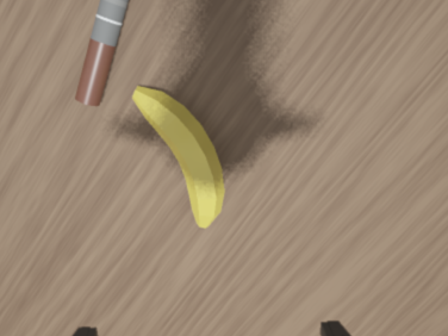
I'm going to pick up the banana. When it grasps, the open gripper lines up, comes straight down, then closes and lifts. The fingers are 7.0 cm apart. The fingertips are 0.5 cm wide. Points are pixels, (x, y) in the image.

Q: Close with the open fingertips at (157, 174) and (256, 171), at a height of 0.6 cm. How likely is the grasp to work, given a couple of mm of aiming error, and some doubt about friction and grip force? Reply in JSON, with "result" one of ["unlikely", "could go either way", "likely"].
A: {"result": "likely"}
